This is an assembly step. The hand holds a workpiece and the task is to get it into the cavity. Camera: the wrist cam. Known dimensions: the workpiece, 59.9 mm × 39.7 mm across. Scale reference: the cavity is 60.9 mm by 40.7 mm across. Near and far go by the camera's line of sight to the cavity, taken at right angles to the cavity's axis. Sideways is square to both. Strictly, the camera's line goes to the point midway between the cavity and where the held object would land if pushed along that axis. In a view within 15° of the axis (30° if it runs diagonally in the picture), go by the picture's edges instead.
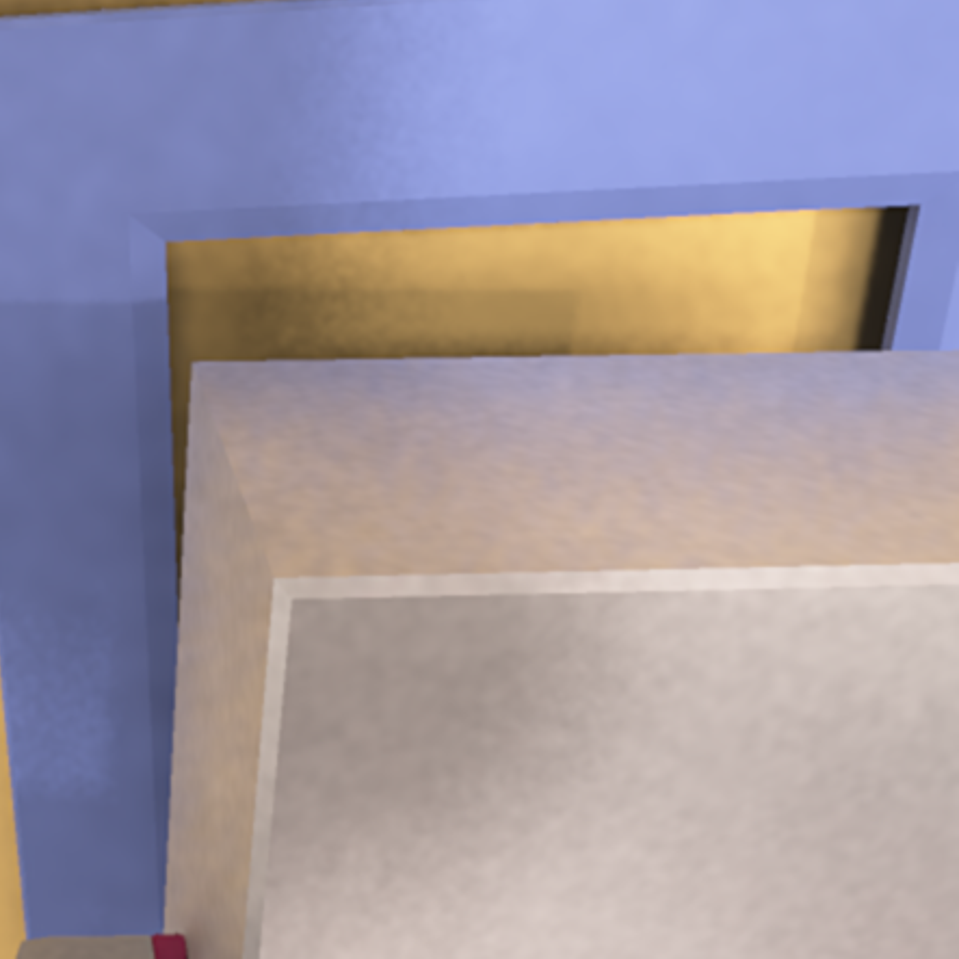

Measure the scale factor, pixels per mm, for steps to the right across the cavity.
16.2

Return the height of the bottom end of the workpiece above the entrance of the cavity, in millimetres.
12

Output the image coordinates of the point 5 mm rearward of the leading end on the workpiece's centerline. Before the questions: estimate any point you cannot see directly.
(547, 908)

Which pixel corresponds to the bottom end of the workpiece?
(514, 843)

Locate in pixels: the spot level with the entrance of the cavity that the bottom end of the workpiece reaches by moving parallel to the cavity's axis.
(468, 719)

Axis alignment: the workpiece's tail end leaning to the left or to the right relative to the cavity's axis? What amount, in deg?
5° right

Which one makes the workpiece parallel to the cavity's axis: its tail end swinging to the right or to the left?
Left

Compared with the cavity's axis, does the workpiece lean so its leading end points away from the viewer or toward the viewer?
Toward

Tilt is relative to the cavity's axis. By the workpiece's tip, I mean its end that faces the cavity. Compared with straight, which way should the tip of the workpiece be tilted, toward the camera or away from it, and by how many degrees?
Away from the camera, 3°

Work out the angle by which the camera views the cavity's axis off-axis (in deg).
37

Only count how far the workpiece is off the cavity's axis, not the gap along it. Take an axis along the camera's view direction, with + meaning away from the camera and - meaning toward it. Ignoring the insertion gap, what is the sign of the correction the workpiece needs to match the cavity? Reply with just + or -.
-

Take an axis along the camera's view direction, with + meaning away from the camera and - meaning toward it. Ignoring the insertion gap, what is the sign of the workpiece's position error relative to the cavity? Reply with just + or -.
+

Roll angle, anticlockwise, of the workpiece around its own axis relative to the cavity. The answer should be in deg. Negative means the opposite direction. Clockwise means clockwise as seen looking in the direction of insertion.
-4

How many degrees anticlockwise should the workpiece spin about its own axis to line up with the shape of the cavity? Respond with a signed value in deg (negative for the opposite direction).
4

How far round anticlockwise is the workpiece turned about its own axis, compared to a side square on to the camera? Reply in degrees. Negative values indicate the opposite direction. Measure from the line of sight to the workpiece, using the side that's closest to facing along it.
-29

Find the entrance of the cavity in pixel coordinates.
(500, 692)
